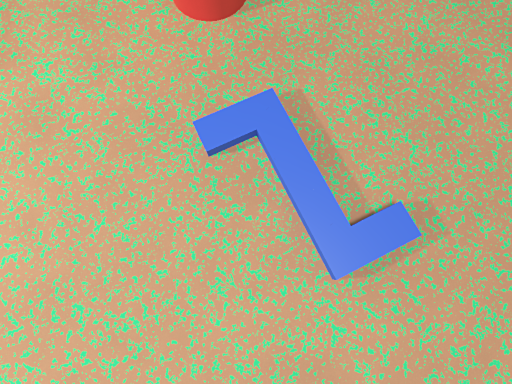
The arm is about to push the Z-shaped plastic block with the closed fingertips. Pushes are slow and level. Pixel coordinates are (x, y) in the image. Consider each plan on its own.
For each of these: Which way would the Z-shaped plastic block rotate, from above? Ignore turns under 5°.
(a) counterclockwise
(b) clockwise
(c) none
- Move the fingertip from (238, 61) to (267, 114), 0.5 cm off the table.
c
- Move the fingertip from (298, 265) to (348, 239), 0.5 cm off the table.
a
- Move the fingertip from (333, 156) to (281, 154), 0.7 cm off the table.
a
